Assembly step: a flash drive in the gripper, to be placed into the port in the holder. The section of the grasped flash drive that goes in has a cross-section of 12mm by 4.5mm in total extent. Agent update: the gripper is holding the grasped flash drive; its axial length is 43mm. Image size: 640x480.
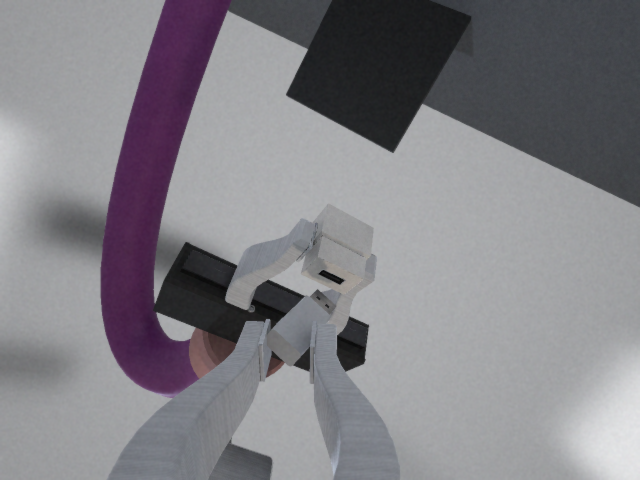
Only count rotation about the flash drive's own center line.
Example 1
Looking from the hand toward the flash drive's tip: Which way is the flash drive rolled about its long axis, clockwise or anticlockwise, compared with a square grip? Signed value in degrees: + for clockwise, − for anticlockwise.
35
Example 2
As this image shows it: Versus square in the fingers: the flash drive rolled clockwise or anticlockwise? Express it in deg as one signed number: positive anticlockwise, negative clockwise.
-35
